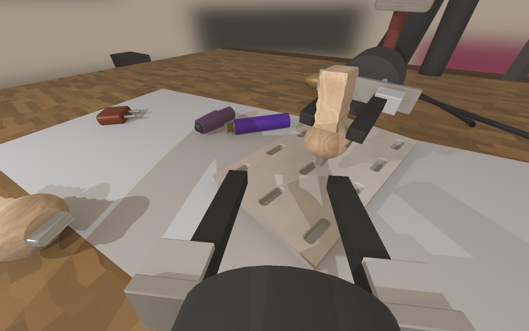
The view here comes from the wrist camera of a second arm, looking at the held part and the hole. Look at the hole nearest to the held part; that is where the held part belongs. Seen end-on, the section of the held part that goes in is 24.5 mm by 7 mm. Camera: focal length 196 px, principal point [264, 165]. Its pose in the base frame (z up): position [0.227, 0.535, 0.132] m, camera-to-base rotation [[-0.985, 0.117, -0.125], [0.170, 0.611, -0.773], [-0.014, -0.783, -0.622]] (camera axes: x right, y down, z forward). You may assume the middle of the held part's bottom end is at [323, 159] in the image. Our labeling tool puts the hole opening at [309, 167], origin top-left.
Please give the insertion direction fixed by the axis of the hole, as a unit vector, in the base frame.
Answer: [0.00, 0.00, -1.00]
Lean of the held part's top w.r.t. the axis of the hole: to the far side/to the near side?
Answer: Far side
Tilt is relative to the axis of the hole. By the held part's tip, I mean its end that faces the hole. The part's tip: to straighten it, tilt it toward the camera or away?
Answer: Away, by 1.9°.
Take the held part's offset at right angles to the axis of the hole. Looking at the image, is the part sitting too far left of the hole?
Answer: No
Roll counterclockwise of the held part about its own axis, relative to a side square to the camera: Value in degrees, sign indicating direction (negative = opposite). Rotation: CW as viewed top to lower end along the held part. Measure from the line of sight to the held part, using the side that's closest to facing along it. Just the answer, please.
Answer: -17.0
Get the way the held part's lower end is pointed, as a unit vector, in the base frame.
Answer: [0.00, 0.04, -1.00]
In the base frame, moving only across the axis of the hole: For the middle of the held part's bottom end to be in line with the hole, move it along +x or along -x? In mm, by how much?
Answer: 10.4 mm +x
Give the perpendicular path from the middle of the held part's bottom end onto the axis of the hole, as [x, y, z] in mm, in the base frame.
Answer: [10.4, -5.2, 0.0]
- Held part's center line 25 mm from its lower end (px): [328, 136]
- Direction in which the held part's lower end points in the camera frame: [0.02, 0.81, 0.59]
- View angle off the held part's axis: 56.6 degrees
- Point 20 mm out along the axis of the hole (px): [312, 150]
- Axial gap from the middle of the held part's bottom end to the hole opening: 11.9 mm
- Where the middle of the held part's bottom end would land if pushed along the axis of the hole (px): [321, 169]
